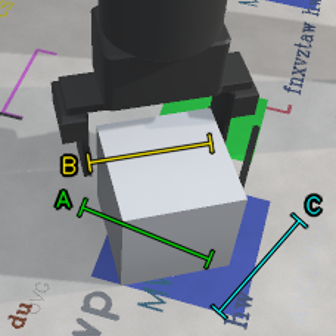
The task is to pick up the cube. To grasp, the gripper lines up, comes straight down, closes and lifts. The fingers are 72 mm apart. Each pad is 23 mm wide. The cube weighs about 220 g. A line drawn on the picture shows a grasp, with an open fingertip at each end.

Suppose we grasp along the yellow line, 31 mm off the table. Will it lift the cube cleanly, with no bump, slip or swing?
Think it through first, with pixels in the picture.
Open fingertips: (89, 162) and (210, 143)
Way in: clear.
The fingers overlap it by 32 mm from their tips.
Width at the pads: 62 mm
Once gripped, the pads press on it head-on.
Weight: about 220 g
Center of mass: (165, 197), 30 mm horizontally from the middle of where it's gripped
The pads can hold that.
Answer: Yes.
